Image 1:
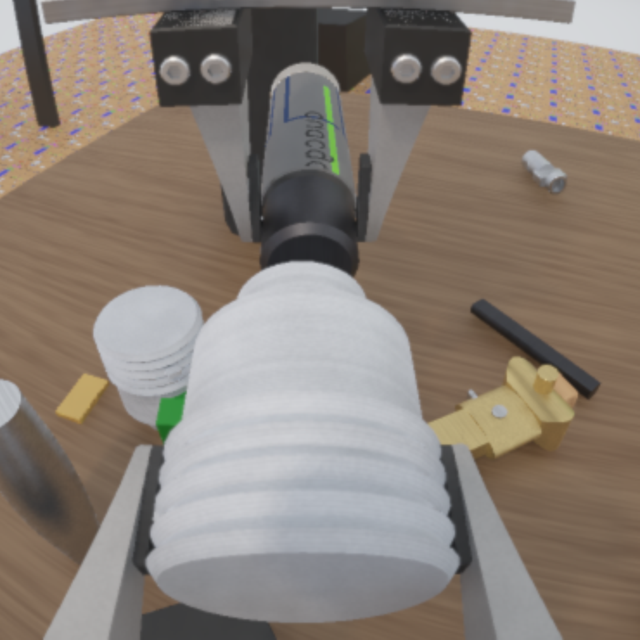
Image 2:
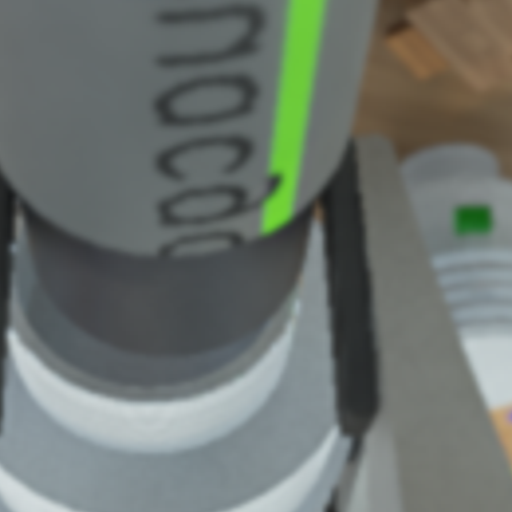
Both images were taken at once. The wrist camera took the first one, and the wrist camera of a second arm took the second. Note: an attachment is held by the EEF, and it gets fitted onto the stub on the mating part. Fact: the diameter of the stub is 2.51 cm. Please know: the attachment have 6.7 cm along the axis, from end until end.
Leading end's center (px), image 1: (301, 310)
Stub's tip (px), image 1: (309, 267)
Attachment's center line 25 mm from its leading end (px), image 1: (302, 397)
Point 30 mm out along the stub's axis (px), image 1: (311, 362)
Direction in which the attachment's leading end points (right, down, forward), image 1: [0.00, -0.61, 0.79]
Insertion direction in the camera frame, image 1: [0.00, -0.61, 0.79]
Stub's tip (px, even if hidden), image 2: (168, 240)
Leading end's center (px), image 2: (148, 264)
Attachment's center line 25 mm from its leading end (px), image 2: (151, 351)
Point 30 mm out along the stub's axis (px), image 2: (169, 355)
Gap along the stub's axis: 12 mm
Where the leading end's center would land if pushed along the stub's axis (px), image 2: (146, 211)
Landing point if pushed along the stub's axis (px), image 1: (301, 277)
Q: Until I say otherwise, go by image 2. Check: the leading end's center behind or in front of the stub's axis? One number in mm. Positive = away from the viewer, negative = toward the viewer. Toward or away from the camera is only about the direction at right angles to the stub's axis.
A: 3
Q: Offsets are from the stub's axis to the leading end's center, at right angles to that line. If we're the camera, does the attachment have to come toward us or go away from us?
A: toward us
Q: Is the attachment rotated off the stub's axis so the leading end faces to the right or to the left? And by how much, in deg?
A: 0°
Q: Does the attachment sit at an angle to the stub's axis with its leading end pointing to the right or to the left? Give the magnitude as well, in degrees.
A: 0°
